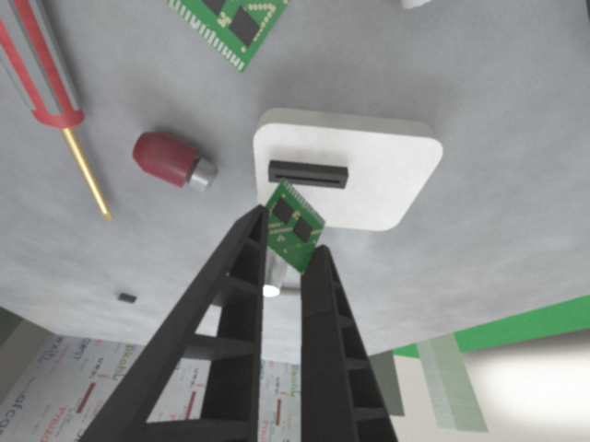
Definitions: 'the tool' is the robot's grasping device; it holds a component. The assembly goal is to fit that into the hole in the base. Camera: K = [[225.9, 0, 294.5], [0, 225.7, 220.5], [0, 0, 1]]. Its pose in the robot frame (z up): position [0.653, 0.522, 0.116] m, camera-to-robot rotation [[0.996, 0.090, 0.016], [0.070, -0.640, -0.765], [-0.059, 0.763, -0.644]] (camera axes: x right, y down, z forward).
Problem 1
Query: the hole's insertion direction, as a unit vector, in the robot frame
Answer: [0.00, 0.00, -1.00]
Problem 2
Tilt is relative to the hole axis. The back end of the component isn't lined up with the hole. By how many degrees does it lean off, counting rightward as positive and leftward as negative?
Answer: -20°
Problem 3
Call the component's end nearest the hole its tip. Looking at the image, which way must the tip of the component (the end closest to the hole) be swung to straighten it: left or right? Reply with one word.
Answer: left
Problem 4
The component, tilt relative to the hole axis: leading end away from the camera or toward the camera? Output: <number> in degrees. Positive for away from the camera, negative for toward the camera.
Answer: -7
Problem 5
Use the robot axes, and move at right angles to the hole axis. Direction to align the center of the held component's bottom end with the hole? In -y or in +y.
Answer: +y
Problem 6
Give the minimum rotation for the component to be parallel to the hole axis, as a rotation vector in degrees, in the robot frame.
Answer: [-8, 20, 0]
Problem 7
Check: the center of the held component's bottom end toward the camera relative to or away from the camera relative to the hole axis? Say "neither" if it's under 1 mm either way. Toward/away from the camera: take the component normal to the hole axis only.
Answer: away
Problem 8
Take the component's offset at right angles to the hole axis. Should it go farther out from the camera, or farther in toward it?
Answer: Farther in toward the camera, 3.7 mm.
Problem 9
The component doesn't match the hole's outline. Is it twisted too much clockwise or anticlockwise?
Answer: clockwise
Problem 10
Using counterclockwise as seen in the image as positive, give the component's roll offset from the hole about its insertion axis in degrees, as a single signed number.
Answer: -43
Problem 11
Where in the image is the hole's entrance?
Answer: (307, 179)
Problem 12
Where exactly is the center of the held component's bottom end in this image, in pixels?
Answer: (305, 201)
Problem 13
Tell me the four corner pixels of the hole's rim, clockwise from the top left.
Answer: (275, 174), (340, 180), (339, 183), (275, 177)
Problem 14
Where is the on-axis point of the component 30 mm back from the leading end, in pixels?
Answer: (279, 251)
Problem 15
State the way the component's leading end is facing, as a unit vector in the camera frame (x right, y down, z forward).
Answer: [0.40, -0.77, 0.50]
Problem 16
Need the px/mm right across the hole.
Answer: 1.9
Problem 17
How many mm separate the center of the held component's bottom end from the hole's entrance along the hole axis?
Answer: 12.4 mm
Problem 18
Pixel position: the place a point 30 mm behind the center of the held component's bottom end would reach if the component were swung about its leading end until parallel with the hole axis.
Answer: (303, 252)
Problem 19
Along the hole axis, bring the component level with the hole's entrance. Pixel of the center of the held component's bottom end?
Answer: (306, 184)
